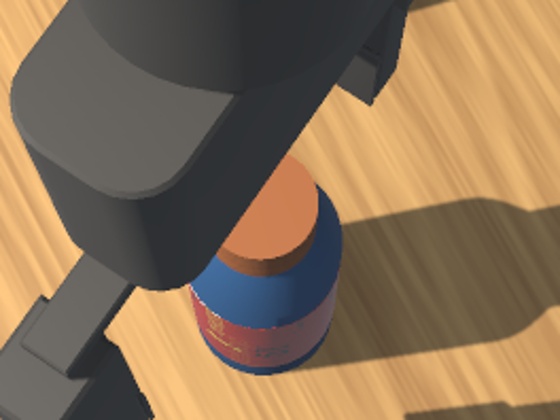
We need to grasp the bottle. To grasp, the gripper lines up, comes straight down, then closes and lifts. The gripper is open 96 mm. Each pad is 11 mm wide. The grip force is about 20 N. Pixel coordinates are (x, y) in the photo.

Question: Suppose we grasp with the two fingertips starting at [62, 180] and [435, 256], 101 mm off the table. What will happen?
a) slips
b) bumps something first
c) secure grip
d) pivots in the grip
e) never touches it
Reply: c
